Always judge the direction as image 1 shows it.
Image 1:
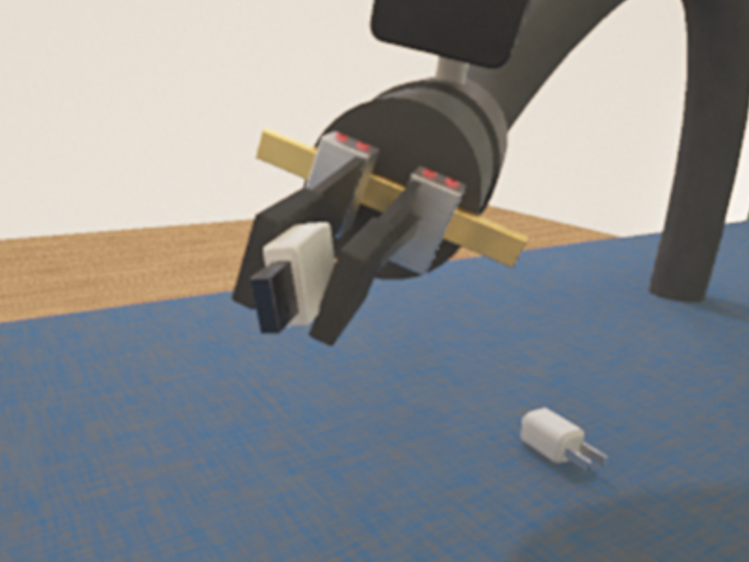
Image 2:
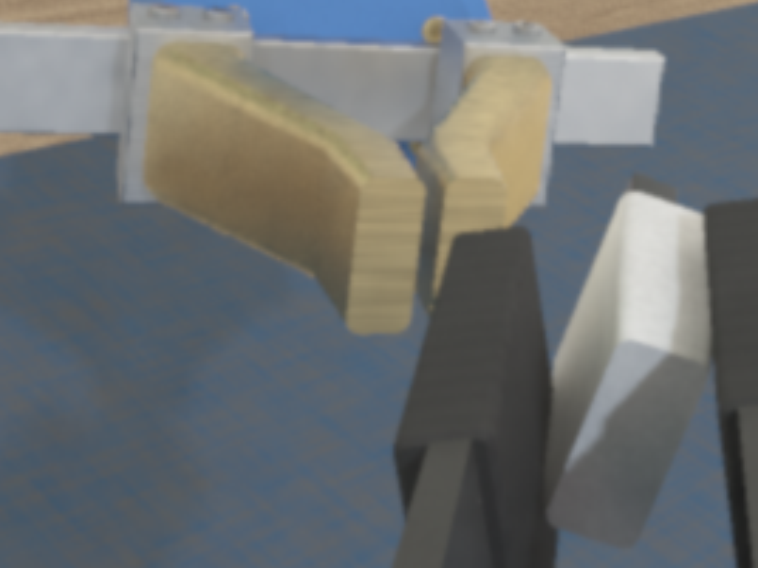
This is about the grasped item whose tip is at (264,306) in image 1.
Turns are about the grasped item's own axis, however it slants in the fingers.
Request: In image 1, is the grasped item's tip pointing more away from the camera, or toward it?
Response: toward

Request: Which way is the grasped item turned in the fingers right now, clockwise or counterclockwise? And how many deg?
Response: counterclockwise, 27.9 deg

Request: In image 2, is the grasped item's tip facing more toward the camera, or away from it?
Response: away

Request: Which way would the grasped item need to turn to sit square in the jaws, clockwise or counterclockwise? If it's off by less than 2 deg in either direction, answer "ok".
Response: clockwise
